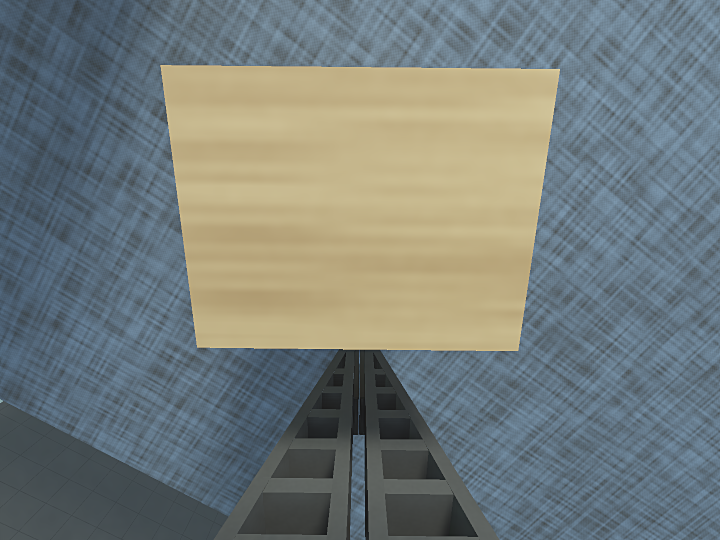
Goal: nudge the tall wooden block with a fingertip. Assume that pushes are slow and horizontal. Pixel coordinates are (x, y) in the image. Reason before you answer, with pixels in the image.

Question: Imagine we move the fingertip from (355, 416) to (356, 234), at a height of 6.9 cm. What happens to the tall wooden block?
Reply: Center of mass: (359, 203)
The push is 6.9 cm up, and the edge of the base is 1.7 cm past the center of mass.
Tipping takes table friction over about 0.2, and most tables have more.
Answer: It starts to tip over.
